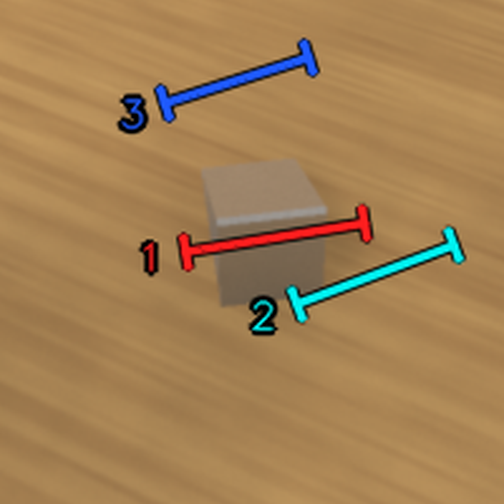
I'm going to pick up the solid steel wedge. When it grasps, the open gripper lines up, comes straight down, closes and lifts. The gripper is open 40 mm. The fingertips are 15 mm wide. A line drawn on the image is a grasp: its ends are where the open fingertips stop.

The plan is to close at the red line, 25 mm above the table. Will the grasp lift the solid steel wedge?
Yes.
